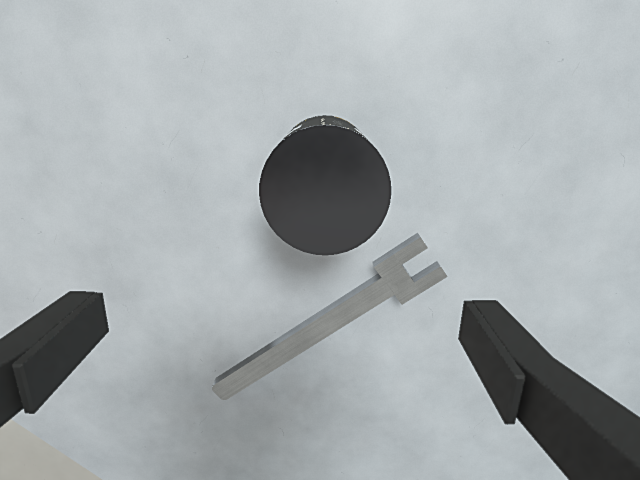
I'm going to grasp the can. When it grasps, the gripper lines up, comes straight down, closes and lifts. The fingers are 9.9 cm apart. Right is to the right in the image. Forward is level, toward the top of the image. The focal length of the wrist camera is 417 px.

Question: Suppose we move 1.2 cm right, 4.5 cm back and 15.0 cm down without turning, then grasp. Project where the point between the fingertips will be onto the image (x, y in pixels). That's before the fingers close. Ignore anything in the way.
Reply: [325, 260]

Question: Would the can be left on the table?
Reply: Yes

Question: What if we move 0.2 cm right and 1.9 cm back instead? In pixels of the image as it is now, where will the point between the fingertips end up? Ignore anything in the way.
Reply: [292, 371]

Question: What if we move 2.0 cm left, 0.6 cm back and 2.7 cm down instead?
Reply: [232, 292]

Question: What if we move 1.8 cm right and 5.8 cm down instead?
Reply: [339, 245]

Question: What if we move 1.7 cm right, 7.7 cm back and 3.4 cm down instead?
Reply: [336, 438]
